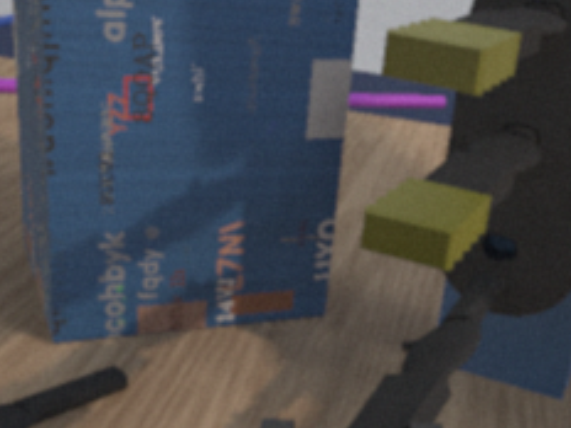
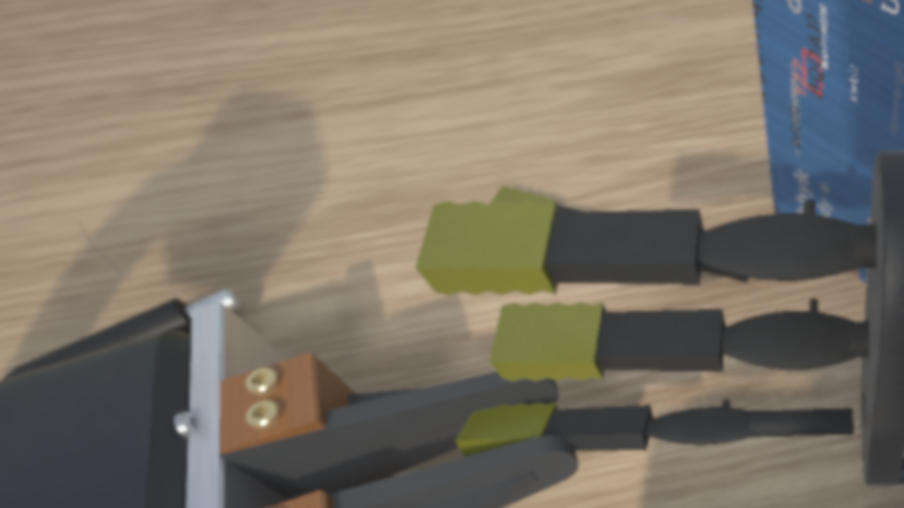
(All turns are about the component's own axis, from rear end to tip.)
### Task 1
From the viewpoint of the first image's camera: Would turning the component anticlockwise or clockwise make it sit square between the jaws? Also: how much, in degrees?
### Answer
18° clockwise
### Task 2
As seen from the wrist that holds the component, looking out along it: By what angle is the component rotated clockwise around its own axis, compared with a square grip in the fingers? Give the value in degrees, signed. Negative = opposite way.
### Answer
-18
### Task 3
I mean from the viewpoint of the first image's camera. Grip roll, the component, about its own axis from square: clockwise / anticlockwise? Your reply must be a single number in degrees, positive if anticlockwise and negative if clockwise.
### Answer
18
